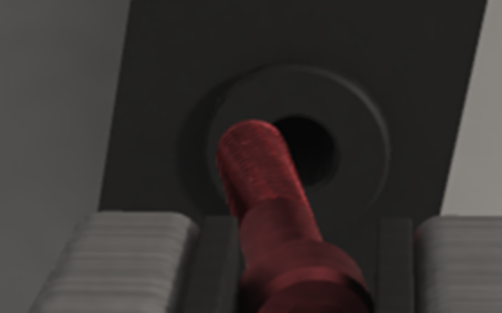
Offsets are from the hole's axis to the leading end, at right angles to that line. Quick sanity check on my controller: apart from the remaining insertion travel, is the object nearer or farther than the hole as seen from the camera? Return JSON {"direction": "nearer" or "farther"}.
{"direction": "nearer"}
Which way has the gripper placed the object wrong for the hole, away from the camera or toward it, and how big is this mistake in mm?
Toward the camera, 3.2 mm.
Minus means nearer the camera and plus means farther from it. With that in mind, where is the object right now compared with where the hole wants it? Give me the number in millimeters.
-3.2 mm
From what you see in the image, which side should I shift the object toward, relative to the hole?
The right
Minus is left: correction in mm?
3.9 mm
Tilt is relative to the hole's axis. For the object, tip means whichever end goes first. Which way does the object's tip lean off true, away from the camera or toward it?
Away
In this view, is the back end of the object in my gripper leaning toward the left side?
No
